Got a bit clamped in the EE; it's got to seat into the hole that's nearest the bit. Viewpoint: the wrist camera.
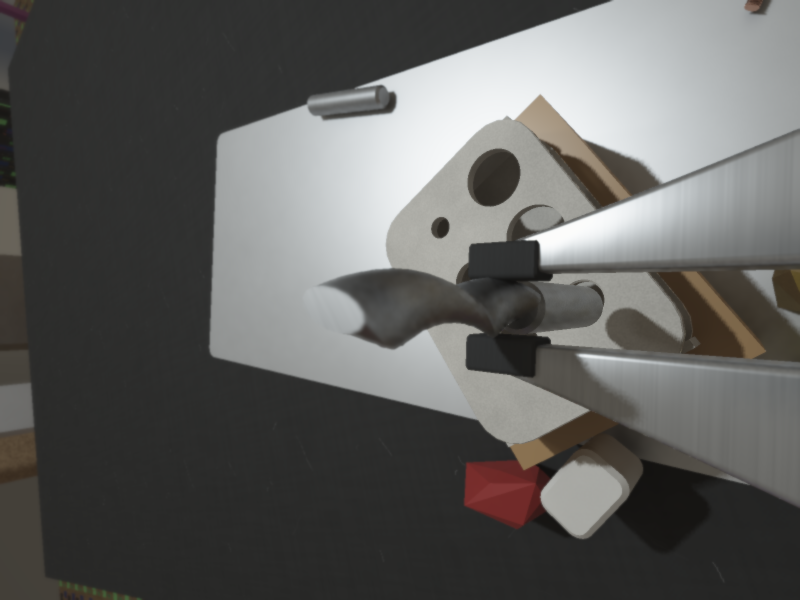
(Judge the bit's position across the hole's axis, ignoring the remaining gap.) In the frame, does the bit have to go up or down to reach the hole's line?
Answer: It has to go up in the frame.
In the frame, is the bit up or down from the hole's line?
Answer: It's down from the line in the frame.
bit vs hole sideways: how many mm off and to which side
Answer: 4.5 mm, right
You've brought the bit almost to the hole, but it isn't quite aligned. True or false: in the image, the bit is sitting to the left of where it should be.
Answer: False
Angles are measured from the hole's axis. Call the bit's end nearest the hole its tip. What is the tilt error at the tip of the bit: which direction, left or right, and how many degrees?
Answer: Right, 2.4°
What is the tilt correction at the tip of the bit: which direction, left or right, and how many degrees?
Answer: Left, 2.4°
